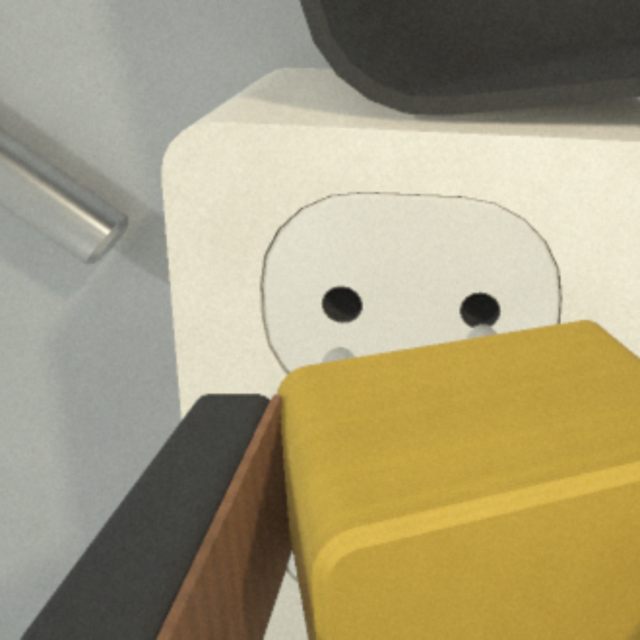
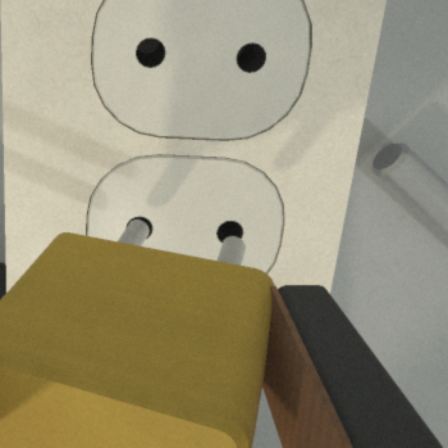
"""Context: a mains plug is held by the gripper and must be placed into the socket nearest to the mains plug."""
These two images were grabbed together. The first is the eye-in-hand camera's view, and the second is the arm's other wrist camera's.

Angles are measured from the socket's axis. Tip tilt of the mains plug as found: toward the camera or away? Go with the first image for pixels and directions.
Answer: As found, the tip is tilted 10° away from the camera.
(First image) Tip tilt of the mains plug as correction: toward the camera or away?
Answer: As correction, the tip should be tilted 10° toward the camera.
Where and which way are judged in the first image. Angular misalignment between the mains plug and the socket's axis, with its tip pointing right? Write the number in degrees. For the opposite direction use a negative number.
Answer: -18
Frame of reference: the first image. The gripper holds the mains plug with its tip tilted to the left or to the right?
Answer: The tip is tilted to the left.
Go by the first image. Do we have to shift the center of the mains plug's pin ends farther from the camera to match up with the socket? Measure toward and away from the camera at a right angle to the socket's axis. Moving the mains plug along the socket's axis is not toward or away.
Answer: No
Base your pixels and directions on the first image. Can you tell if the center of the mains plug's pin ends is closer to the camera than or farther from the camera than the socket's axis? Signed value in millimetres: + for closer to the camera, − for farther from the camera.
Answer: -2.3
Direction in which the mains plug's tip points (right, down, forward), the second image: [0.34, -0.37, 0.86]
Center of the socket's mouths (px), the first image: (411, 307)
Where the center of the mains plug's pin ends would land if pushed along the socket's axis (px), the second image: (182, 220)
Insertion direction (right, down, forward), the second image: [0.00, -0.31, 0.95]
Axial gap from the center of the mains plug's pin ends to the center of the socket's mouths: 7.1 mm
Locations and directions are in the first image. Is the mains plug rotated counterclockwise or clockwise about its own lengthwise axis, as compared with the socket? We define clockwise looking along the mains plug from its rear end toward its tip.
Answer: Counterclockwise
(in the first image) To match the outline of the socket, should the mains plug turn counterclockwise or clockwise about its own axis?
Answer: Clockwise
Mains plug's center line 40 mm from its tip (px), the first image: (524, 537)
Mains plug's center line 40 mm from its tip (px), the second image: (110, 394)
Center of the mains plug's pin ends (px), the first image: (411, 349)
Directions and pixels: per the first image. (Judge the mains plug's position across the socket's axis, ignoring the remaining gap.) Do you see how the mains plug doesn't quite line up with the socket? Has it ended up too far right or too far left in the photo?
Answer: It's ended up too far right.
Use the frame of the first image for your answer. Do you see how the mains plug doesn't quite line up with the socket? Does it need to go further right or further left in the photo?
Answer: It needs to go further left.
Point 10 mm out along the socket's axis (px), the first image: (402, 344)
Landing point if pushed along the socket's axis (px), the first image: (416, 323)
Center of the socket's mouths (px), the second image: (184, 230)
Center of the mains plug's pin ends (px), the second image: (185, 236)
